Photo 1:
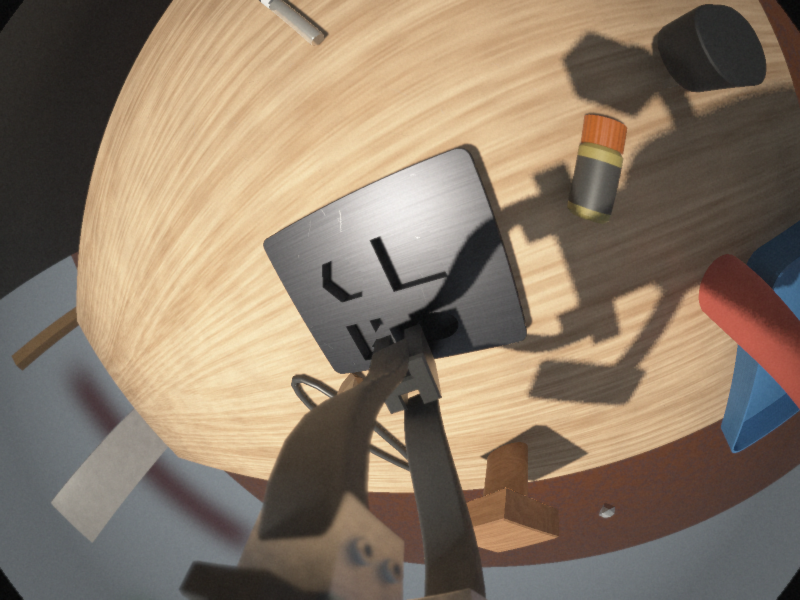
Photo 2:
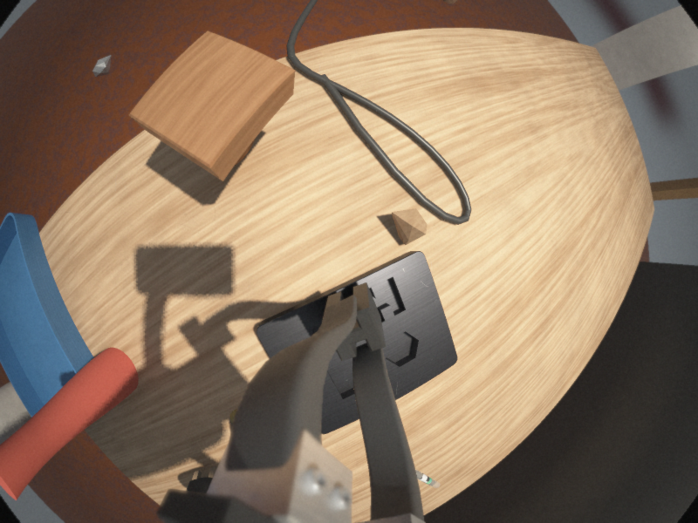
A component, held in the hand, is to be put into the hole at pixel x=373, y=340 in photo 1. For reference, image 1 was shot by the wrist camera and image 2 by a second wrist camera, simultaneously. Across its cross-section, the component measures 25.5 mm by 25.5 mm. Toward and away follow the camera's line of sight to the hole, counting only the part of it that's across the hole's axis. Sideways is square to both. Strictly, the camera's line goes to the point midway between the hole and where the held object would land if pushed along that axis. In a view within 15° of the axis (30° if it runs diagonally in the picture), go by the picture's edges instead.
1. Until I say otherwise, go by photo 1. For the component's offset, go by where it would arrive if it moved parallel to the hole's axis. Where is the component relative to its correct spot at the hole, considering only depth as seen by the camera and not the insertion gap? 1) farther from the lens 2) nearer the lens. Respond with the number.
2
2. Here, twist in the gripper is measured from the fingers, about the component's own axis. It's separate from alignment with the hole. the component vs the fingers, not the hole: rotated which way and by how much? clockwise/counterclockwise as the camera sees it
clockwise, 6.1°
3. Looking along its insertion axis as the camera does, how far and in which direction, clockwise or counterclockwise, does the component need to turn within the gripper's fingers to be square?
It needs to turn 6.1° counterclockwise in the fingers.
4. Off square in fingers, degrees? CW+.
+6.1°
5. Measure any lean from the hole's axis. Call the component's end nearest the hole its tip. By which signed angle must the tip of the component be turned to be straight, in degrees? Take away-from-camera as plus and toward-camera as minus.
-17.5°
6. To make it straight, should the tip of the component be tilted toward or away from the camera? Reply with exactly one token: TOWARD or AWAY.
TOWARD
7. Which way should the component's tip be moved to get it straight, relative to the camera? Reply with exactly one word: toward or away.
toward
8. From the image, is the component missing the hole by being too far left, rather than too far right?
No
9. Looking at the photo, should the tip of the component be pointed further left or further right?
It should be pointed further right.
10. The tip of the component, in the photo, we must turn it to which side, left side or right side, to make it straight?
right
